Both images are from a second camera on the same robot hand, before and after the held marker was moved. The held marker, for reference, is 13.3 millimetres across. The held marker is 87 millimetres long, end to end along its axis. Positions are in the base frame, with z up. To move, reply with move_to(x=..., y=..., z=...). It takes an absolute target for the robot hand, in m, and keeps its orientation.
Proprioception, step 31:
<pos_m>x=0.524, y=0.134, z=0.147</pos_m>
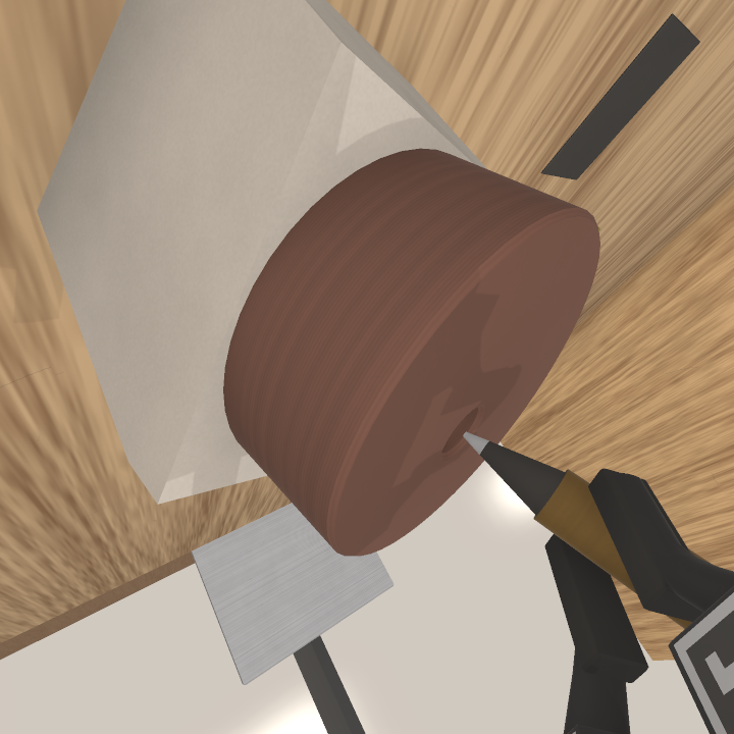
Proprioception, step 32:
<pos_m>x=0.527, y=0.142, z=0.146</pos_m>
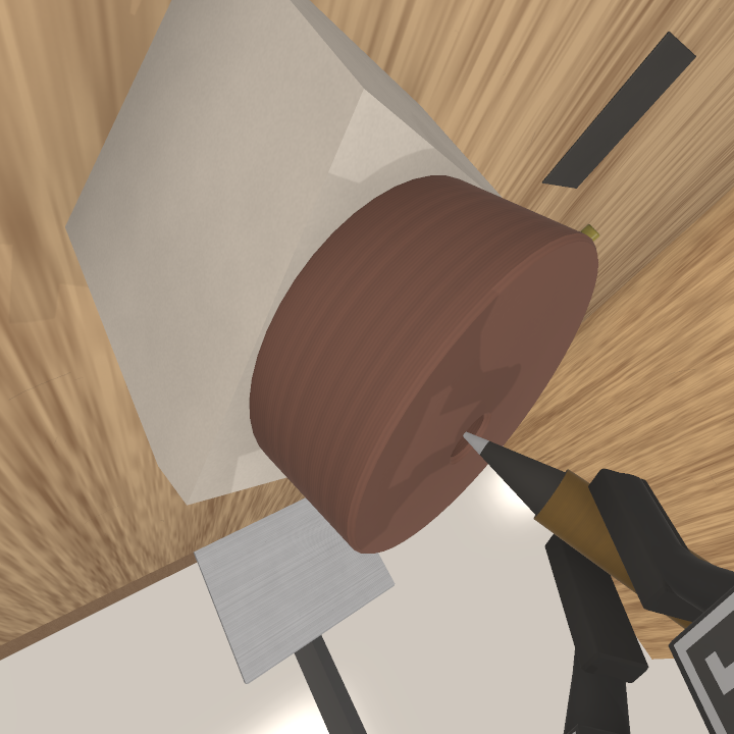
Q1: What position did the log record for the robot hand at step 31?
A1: x=0.524, y=0.134, z=0.147

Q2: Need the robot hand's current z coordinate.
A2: 0.146 m
